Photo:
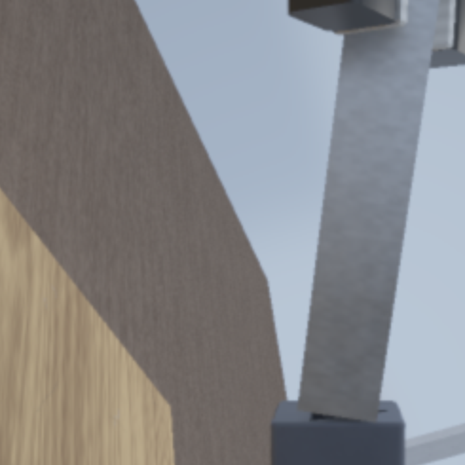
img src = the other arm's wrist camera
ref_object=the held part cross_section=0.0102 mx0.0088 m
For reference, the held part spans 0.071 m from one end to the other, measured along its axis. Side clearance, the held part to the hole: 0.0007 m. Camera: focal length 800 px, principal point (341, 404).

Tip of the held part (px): (338, 411)
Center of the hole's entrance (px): (337, 410)
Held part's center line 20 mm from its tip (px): (360, 255)
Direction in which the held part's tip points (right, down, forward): [-0.13, 0.97, 0.22]
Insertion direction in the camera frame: [0.00, 0.98, 0.20]

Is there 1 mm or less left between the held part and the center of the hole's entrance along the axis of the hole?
Yes
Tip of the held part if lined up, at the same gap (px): (337, 404)
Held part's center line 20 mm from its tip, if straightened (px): (338, 253)
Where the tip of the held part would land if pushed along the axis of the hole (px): (338, 417)

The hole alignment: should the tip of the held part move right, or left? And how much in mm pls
0.1 mm left

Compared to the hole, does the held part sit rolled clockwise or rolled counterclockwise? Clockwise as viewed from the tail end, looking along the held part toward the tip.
Clockwise

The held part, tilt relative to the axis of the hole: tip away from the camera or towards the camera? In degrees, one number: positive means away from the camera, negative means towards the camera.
2

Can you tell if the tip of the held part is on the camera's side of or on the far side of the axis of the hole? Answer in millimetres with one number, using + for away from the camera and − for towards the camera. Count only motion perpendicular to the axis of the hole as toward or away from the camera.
-4.4
